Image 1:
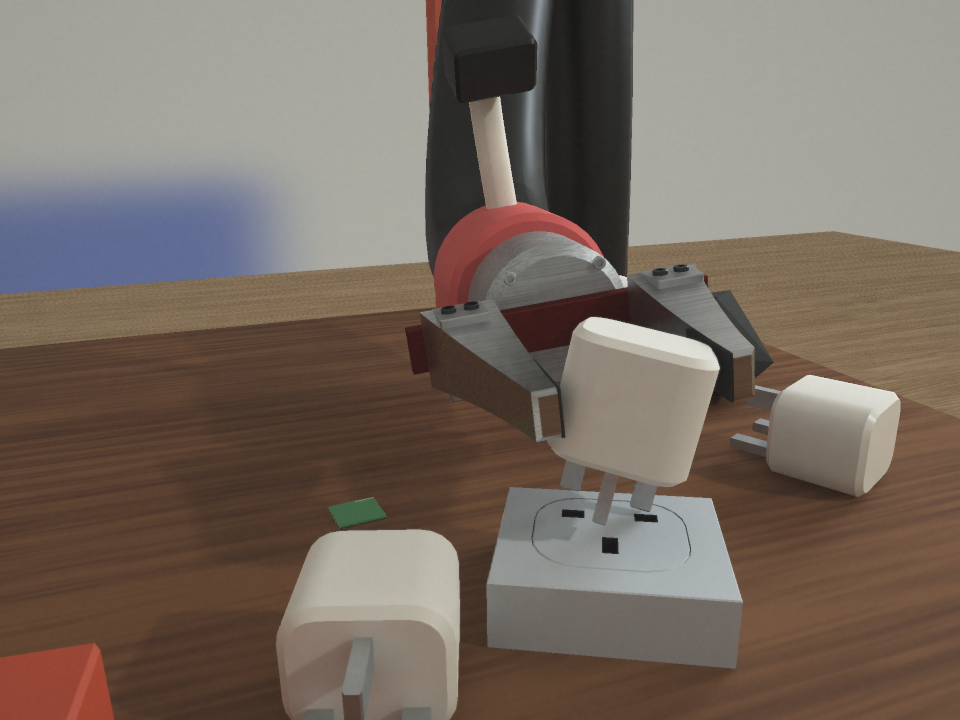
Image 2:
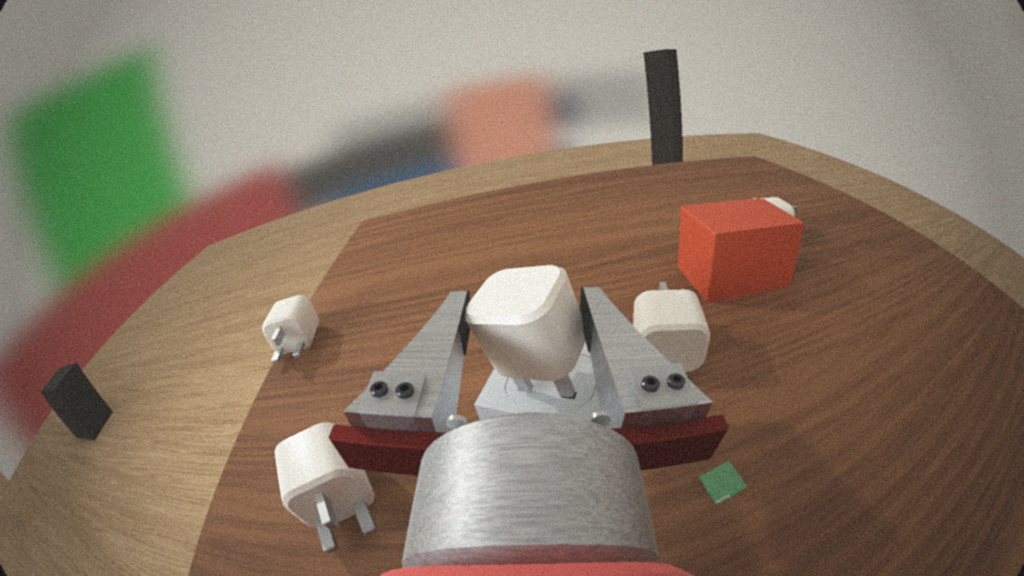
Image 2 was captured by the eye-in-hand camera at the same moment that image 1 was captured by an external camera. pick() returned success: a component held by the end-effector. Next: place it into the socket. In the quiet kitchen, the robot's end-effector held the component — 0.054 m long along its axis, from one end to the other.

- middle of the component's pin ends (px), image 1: (601, 509)
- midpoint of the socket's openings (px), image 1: (609, 531)
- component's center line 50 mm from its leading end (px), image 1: (644, 349)
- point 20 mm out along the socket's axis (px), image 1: (612, 470)
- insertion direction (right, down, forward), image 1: [0.01, 0.95, 0.30]
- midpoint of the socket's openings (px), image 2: (552, 377)
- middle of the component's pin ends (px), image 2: (554, 376)
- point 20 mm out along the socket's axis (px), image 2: (548, 348)
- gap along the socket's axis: 5 mm
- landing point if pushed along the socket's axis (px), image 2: (555, 383)
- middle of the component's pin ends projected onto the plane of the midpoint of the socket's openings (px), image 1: (601, 525)

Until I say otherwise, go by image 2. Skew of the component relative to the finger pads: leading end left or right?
right

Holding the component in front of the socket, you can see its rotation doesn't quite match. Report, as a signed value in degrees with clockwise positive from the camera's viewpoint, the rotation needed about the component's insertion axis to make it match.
-6 degrees

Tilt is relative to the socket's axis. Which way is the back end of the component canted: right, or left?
It's canted left.

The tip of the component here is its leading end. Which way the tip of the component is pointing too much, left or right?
It points too much to the right.

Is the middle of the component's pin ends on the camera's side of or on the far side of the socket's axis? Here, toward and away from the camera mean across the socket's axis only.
camera's side
